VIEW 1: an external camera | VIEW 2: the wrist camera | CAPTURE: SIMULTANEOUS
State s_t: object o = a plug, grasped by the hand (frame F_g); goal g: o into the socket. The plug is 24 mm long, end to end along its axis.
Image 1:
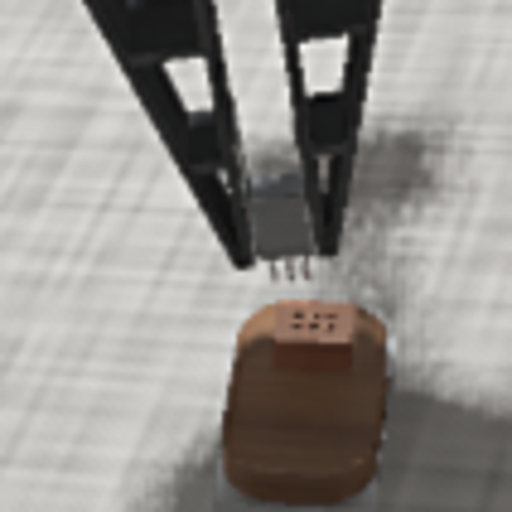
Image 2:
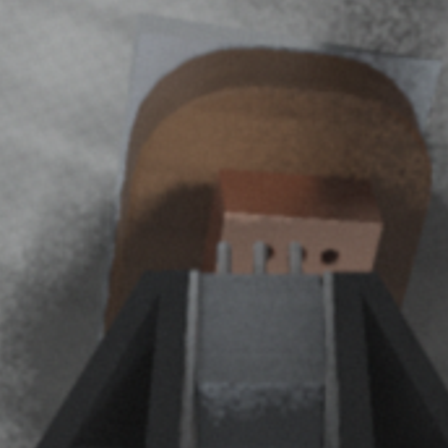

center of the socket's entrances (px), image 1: (313, 320)
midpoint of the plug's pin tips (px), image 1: (290, 274)
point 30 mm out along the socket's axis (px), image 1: (311, 207)
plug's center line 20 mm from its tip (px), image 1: (278, 199)
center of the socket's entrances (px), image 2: (294, 269)
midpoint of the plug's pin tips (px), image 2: (259, 261)
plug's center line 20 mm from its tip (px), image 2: (260, 390)
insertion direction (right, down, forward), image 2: [-0.11, -0.63, 0.77]
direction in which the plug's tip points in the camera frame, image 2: [-0.01, -0.62, 0.78]
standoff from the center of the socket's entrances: 7.2 mm
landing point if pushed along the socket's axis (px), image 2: (252, 220)
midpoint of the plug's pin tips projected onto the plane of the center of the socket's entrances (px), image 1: (291, 301)
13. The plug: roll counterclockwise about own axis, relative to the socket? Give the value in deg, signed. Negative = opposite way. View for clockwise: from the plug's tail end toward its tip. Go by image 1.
9
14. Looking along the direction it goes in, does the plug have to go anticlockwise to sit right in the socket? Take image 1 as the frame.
No
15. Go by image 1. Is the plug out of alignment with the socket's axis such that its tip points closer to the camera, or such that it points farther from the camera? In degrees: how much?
closer, 1°
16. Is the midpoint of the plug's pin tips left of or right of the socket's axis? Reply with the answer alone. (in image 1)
left
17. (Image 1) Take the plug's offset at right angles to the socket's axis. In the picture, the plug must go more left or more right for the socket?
More right
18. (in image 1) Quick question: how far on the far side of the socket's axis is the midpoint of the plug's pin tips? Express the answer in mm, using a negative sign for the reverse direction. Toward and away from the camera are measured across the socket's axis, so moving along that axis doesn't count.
6.5
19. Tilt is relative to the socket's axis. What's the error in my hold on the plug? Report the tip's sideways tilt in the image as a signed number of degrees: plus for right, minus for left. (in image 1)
6°
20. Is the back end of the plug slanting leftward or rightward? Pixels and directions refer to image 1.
It slants leftward.
